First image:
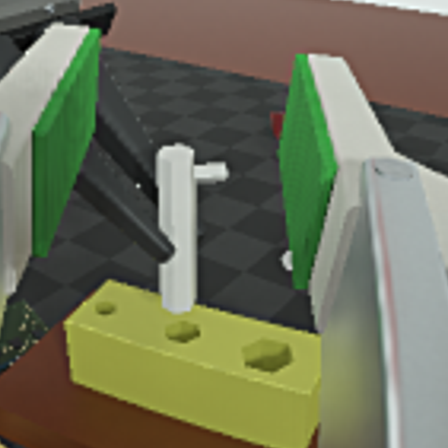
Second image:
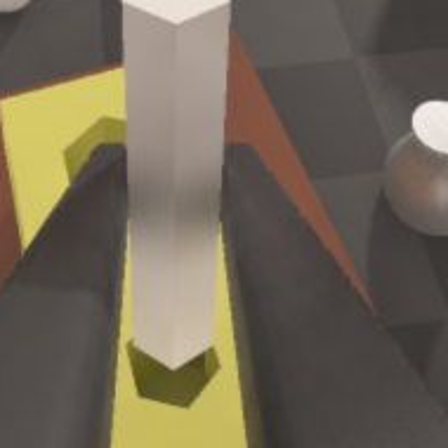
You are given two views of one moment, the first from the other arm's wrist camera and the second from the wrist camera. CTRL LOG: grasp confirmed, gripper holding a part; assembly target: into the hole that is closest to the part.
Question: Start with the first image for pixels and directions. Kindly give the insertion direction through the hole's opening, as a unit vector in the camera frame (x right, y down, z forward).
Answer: [0.02, 0.95, 0.31]
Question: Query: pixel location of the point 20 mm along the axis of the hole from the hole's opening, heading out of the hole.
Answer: (181, 293)
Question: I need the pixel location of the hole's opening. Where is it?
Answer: (182, 331)
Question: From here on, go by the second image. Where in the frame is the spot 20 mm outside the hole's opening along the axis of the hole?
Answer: (168, 291)
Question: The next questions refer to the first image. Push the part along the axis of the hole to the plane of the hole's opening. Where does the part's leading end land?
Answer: (178, 330)
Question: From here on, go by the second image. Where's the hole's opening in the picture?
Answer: (172, 355)
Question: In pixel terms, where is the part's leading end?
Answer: (173, 321)
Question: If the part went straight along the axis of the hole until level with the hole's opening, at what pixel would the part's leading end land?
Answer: (175, 367)
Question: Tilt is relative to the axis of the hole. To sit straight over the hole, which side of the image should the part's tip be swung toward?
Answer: Right
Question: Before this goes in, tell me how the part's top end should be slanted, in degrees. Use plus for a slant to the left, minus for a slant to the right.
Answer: +2.1°
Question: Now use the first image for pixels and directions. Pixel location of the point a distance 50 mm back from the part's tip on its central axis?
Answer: (176, 200)
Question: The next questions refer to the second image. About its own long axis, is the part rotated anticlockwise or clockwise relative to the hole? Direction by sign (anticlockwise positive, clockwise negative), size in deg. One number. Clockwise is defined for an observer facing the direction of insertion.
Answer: -17.1
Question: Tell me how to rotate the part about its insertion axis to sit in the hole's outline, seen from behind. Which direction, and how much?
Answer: Counterclockwise, 17.1 degrees
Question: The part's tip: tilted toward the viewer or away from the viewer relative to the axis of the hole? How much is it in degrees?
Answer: toward, 2.3°
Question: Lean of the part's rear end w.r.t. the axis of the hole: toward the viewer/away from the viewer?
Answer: away
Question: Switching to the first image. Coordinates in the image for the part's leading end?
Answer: (178, 303)
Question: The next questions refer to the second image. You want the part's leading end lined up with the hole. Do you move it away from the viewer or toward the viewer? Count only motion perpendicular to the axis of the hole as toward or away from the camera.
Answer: away
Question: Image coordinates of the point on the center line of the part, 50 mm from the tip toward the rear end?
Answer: (174, 99)
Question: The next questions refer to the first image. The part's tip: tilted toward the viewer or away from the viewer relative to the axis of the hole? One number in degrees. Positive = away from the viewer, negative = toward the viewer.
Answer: +3.1
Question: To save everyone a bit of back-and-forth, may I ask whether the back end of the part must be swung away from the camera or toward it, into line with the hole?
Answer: Away
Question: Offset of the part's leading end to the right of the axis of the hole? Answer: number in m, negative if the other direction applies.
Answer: -0.0016
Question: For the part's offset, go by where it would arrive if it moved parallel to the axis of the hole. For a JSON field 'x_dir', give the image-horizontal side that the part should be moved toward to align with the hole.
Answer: right
